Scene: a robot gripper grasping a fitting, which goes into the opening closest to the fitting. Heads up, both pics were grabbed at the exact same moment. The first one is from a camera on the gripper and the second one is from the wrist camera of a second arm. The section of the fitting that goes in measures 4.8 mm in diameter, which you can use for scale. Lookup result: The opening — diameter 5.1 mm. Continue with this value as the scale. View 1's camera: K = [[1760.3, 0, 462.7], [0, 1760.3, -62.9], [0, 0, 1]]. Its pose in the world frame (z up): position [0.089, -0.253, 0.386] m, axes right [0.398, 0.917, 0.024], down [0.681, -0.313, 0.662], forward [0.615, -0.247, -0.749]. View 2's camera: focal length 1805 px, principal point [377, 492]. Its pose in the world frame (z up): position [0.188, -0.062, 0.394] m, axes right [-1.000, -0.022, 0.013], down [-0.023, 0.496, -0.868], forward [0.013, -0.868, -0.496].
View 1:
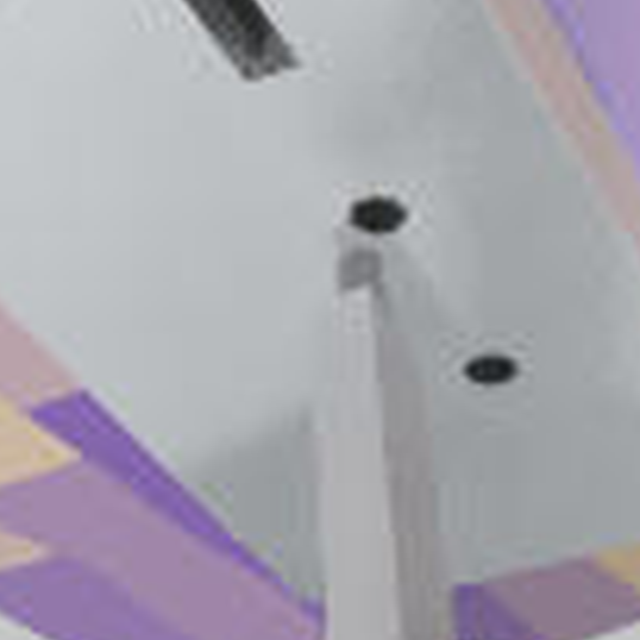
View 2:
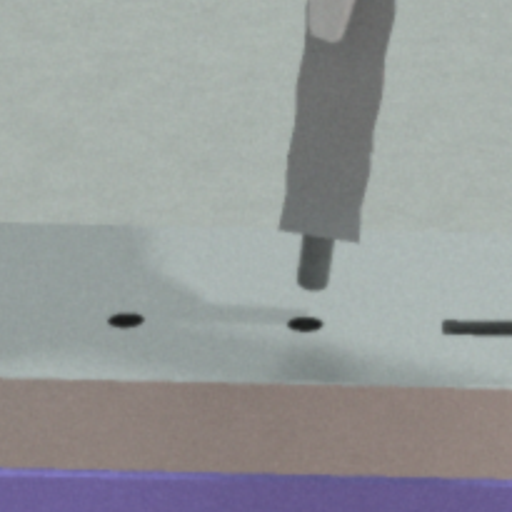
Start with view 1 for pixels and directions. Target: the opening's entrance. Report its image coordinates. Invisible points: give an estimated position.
[377, 215]
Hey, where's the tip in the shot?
[360, 267]
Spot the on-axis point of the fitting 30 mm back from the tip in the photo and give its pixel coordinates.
[384, 538]
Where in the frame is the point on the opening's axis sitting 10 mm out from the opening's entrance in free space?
[376, 304]
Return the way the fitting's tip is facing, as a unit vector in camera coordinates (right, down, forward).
[-0.11, -0.51, 0.85]
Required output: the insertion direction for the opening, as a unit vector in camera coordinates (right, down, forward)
[-0.02, -0.66, 0.75]
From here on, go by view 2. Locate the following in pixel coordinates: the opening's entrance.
[305, 324]
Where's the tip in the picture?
[312, 282]
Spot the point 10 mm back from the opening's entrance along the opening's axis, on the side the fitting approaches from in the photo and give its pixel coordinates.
[304, 261]
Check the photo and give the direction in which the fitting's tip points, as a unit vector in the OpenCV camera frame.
[-0.14, 0.77, 0.62]
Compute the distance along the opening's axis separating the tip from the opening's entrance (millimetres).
6.2 mm
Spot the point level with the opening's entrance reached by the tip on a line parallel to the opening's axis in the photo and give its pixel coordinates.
[312, 321]
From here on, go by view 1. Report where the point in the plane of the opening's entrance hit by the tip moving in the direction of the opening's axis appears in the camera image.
[361, 212]
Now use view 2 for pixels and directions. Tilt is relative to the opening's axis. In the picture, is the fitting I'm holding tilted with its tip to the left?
Yes
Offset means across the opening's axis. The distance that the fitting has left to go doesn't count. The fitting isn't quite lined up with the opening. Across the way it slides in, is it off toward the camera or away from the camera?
away
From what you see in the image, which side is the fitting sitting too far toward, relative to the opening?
The right
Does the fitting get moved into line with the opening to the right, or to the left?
left
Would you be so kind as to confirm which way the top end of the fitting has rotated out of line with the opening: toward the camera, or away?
Toward
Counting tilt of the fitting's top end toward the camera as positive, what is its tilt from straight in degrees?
9°
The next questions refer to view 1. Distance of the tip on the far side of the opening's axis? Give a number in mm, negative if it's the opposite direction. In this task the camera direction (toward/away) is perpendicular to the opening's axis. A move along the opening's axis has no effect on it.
-0.4
